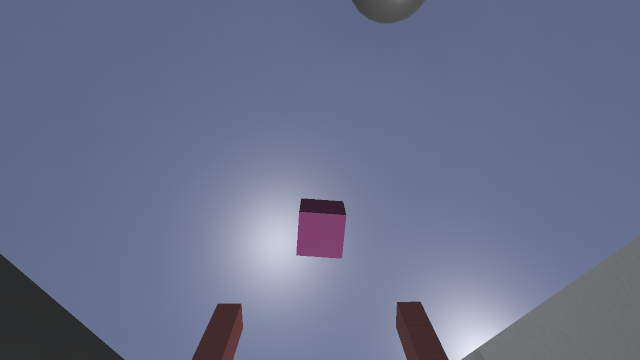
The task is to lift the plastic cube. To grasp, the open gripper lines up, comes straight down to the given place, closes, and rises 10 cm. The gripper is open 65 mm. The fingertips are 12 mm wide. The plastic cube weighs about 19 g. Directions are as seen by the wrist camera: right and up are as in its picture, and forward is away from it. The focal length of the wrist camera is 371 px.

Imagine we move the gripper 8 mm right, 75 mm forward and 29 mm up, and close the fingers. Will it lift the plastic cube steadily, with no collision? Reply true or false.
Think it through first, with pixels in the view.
Open fingertips: [280, 224] and [384, 223]
Their height above the table: 13 mm
Way in: clear.
The fingers overlap it by 15 mm from their tips.
Width at the pads: 27 mm
Once gripped, the pads press on it head-on.
Weight: about 19 g
Center of mass: [320, 227], 1 mm horizontally from the middle of where it's gripped
The pads can hold that.
Answer: true

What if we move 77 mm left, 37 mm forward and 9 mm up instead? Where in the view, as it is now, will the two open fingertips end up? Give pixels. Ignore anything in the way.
[112, 270] and [235, 269]

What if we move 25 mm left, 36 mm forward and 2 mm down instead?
[208, 292] and [332, 291]

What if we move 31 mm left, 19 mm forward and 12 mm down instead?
[186, 324] and [322, 323]

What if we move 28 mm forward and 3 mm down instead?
[254, 299] and [384, 298]

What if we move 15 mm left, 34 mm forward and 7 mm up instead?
[226, 275] and [352, 274]
